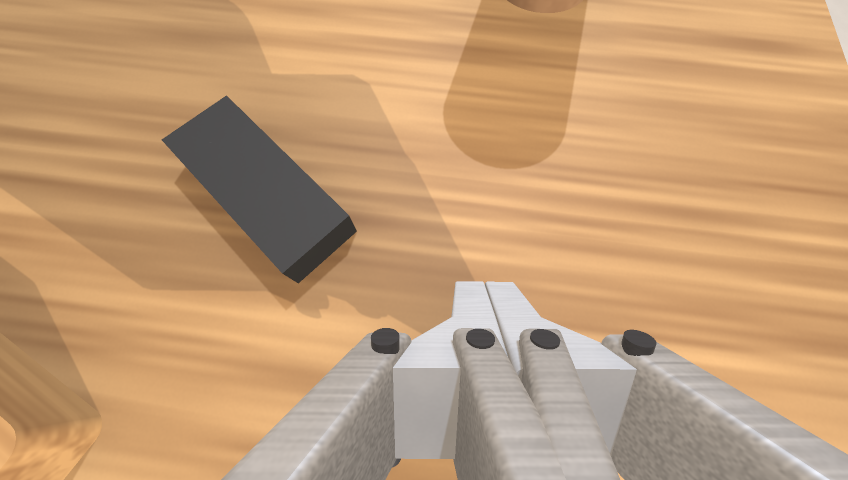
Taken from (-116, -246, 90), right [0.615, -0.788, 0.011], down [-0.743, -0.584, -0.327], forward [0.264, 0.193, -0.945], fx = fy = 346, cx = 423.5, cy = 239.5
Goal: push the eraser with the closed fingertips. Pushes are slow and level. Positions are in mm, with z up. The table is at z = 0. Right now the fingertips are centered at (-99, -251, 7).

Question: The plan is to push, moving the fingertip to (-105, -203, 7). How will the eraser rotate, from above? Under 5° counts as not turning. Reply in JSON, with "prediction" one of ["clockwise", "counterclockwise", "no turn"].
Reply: {"prediction": "no turn"}

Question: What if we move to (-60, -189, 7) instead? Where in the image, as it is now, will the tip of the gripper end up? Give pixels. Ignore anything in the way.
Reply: (387, 84)

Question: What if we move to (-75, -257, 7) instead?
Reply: (554, 253)

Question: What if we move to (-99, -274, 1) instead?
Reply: (555, 380)
